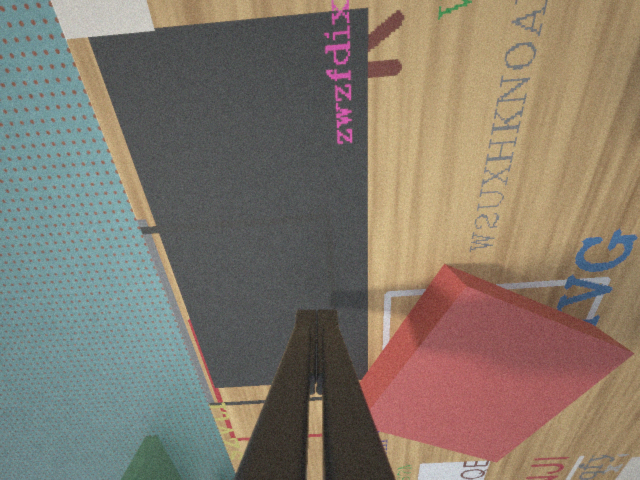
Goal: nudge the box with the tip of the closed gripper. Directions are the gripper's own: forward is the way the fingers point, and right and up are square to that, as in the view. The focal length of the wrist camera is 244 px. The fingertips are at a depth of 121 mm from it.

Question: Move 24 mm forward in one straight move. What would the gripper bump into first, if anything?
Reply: The table

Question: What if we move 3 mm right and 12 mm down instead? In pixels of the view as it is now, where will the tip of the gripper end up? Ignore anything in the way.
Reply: (321, 336)

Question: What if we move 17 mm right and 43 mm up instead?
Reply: (357, 238)

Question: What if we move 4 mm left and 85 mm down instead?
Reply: (309, 424)
